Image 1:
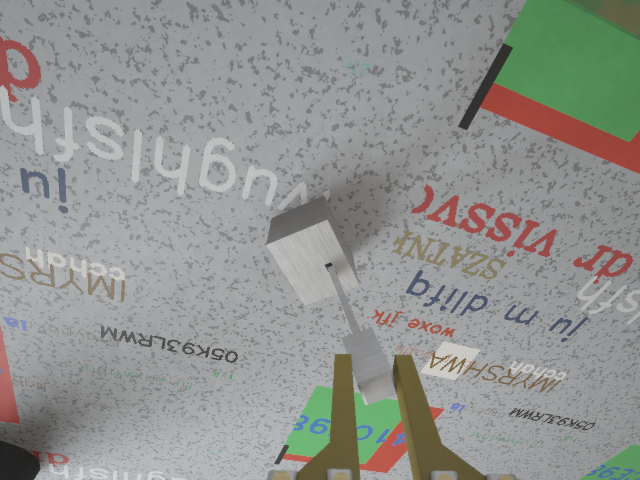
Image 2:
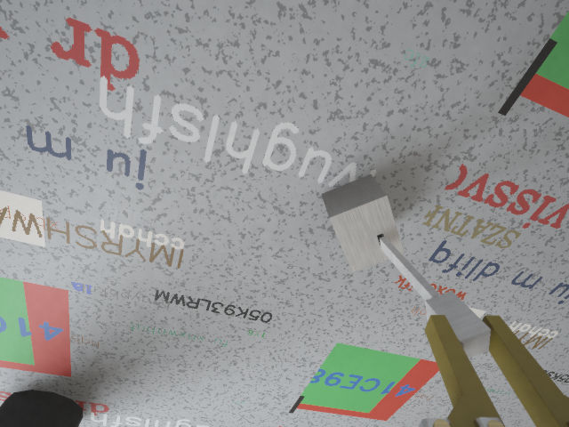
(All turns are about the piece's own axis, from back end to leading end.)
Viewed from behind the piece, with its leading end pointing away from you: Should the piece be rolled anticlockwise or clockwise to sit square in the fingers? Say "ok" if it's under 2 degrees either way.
Clockwise

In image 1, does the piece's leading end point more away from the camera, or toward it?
Away

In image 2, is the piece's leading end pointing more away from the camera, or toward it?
Away
